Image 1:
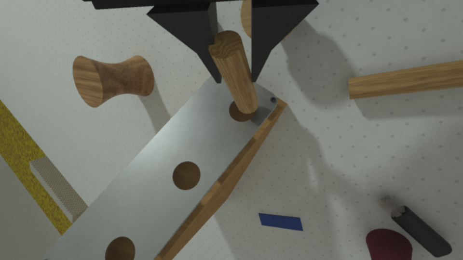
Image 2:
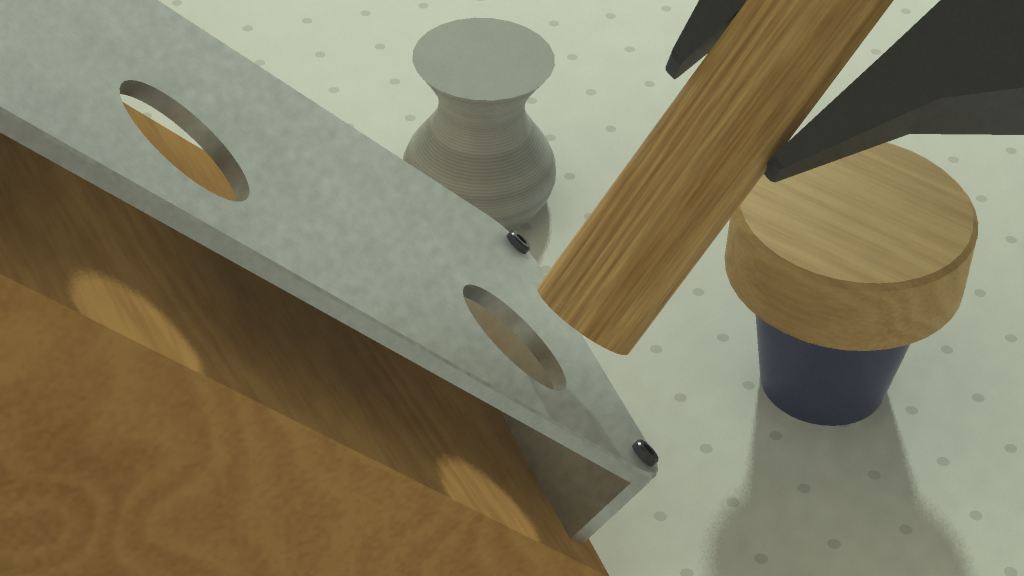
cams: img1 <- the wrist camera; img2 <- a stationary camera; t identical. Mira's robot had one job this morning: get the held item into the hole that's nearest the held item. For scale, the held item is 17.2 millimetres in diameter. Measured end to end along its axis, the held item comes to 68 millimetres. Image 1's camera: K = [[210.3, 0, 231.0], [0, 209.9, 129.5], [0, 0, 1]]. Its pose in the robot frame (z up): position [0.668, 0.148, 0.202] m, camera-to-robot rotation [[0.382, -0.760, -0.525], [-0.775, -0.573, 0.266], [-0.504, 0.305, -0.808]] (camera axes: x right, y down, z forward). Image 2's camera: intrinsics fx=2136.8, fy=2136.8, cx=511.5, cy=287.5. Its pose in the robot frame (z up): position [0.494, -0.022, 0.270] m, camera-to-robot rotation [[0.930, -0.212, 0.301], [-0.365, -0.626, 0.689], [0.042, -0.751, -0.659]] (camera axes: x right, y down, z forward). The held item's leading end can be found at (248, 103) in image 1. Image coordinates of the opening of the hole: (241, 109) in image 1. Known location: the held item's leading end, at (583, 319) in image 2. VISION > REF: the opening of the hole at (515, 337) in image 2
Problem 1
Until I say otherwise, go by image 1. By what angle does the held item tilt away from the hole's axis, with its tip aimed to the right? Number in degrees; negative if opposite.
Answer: +9

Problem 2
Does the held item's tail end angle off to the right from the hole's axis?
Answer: no

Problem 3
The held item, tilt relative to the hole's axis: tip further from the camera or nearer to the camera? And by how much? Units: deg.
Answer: 0°
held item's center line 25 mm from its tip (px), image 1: (241, 87)
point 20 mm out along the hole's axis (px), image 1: (241, 98)
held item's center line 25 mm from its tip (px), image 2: (681, 188)
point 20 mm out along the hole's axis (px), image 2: (607, 247)
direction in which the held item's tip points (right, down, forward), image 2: [-0.57, 0.79, 0.22]
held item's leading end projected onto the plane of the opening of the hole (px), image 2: (539, 362)
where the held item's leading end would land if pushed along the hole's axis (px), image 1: (248, 108)

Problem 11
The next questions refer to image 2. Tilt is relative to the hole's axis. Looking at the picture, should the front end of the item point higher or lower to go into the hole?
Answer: higher

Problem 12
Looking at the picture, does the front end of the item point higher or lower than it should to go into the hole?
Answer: lower
